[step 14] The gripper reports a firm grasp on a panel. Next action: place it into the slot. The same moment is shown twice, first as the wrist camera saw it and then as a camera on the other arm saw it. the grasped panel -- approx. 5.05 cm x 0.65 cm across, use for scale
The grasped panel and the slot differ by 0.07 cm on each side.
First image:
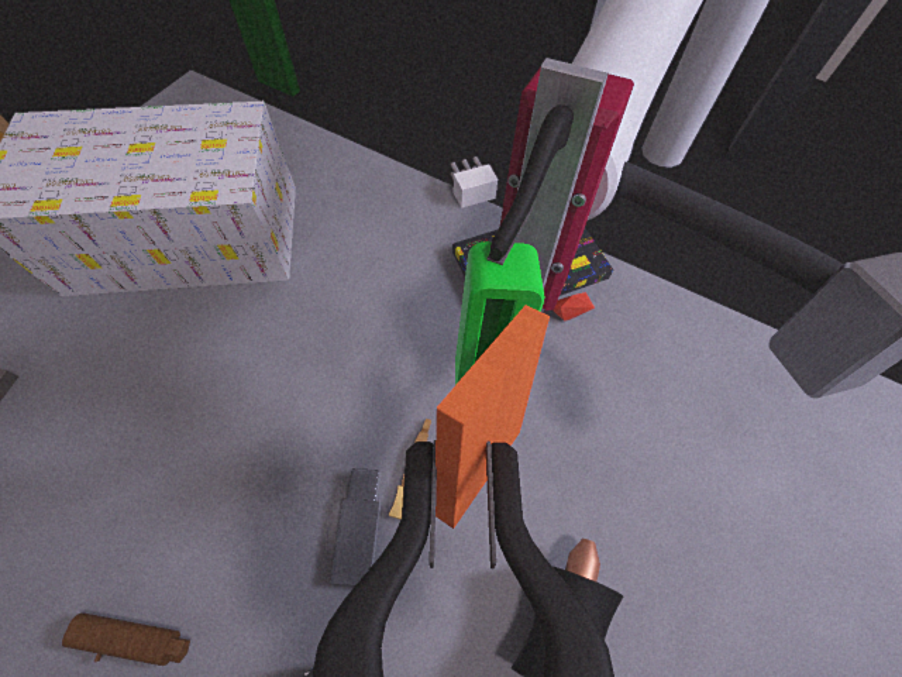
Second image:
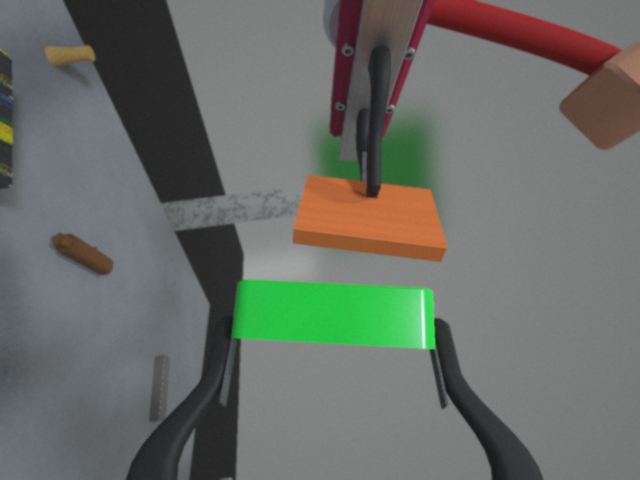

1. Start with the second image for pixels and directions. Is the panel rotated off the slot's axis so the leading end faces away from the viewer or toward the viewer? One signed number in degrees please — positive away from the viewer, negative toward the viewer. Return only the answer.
-34
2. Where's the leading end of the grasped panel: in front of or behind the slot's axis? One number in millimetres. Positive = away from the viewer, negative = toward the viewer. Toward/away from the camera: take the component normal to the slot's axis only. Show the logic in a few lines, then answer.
The second image: leading end at (368, 245), slot at (335, 288)
The first image: leading end at (522, 376), slot at (488, 358)
Let g be the gap along the axis, d the offset away from the second image's camera, and s the offset to the right in the second image
s ≈ 10.7 mm
In the second image it looks 14.5 mm out along the axis: 0.99 g - 0.14 d + 0.01 s = 14.5
In the first image it looks 9.1 mm across the axis (right is positive): -0.98 d + 0.22 s = 9.1
Solving: g = 13.6 mm, d = -6.9 mm
Final answer: -6.9
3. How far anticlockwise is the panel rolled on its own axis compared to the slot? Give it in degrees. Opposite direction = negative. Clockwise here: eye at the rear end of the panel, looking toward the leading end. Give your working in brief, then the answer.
Across its leading end, its midline runs from (293, 236) to (444, 255)
Matched to the slot, that would run from (293, 239) to (445, 252)
So it's rolled about 3° anticlockwise
Final answer: 3
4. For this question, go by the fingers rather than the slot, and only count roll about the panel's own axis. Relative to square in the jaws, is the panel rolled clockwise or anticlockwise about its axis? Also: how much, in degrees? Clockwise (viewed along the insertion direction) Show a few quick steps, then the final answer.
Across its leading end, its midline runs from (293, 236) to (444, 255)
Square in the fingers, that would run from (293, 234) to (443, 257)
So it's rolled about 2° clockwise
Final answer: clockwise, 2°
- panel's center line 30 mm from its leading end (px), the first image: (462, 456)
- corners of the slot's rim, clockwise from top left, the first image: (486, 299), (515, 301), (490, 402), (468, 401)
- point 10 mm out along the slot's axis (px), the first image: (490, 385)
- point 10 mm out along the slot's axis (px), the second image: (336, 260)
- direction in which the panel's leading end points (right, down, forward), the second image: [-0.10, 0.63, -0.77]
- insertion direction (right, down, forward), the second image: [-0.05, 0.96, -0.28]
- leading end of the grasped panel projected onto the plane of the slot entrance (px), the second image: (367, 286)
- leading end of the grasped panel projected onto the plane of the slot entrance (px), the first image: (518, 338)
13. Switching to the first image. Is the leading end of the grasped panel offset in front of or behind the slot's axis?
in front
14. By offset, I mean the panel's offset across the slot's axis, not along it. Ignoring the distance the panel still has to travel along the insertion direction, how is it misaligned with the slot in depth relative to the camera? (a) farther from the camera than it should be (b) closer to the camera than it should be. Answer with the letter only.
b
